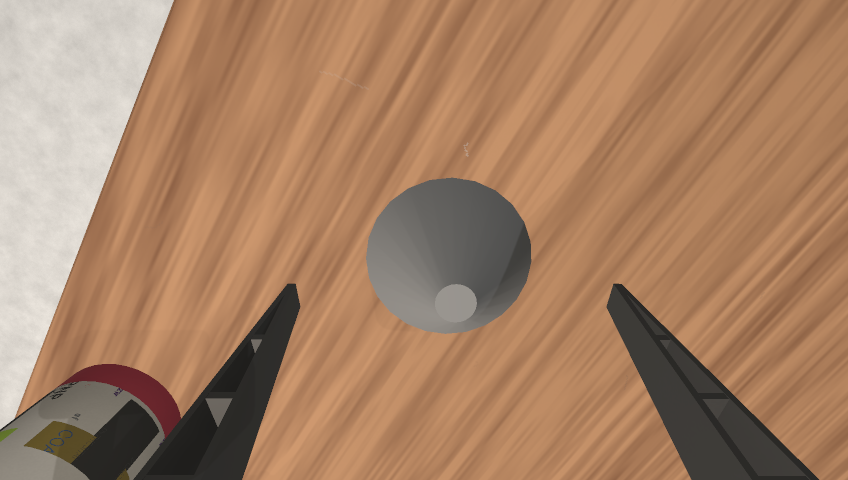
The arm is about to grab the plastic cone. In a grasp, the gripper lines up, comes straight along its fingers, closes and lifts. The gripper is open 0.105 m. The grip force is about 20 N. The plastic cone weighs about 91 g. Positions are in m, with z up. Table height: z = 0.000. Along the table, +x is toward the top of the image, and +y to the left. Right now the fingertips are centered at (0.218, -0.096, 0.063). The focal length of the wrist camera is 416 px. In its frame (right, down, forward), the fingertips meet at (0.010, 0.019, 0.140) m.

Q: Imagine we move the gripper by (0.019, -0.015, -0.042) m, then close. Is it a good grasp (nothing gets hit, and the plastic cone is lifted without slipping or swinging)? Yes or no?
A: No
